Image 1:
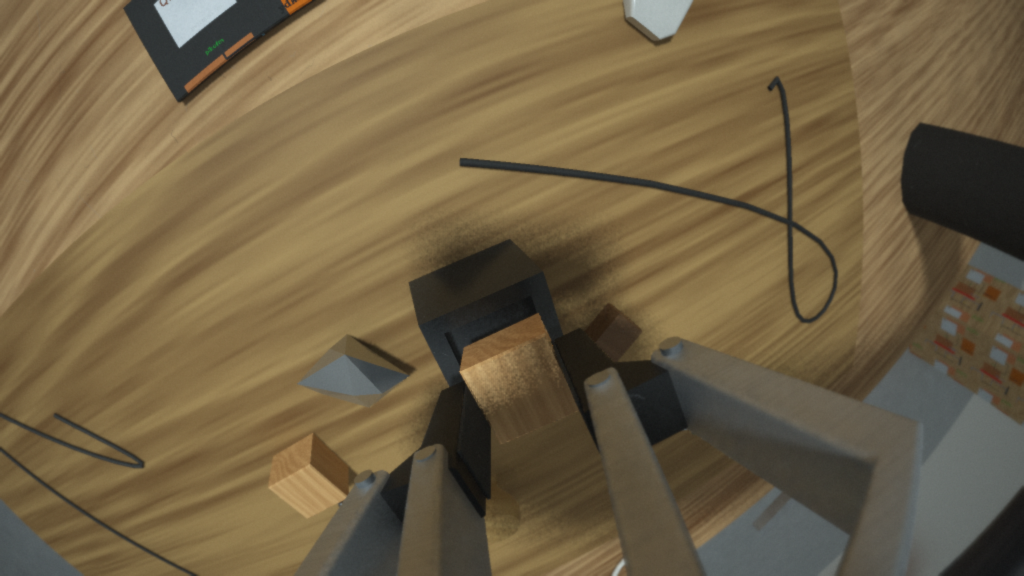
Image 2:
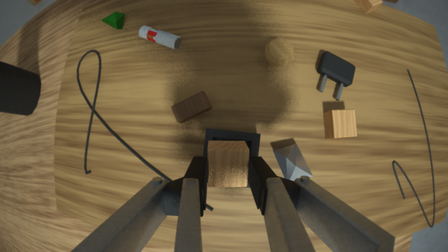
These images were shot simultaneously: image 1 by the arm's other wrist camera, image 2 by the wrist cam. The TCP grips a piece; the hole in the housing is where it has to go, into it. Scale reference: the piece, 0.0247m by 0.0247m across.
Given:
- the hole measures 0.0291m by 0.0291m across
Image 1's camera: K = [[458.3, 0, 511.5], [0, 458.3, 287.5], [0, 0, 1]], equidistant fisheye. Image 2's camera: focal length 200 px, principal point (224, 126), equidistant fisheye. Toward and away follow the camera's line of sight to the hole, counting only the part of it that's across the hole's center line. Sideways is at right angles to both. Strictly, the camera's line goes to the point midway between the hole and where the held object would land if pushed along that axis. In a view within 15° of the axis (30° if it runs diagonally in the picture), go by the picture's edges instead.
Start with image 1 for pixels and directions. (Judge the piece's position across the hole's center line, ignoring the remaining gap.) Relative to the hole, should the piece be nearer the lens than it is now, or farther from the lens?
Nearer
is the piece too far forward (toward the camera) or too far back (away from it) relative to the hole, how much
too far back, 1.2 mm
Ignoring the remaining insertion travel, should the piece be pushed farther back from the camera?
No.
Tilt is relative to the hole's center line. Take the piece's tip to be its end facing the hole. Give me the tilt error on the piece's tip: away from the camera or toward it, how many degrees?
Away from the camera, 16°
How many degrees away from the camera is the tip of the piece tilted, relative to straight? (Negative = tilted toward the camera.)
16°
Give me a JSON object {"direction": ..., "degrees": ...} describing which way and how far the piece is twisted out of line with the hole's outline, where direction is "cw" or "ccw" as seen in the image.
{"direction": "ccw", "degrees": 5}
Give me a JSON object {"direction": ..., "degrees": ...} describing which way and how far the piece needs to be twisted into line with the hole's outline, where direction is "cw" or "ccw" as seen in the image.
{"direction": "cw", "degrees": 5}
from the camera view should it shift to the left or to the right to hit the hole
to the left
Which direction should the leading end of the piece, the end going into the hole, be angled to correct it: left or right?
left
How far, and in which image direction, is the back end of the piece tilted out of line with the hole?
8° to the left
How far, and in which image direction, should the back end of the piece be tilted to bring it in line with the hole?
8° to the right
